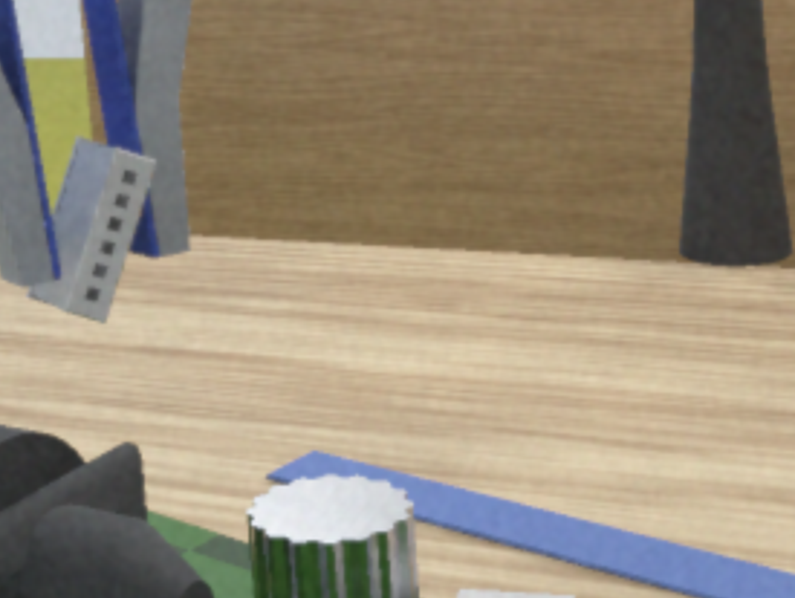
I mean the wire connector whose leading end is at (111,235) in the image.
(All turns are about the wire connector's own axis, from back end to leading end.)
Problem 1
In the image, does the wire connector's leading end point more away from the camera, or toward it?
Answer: toward

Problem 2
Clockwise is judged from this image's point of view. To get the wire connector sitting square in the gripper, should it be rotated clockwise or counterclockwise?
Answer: counterclockwise
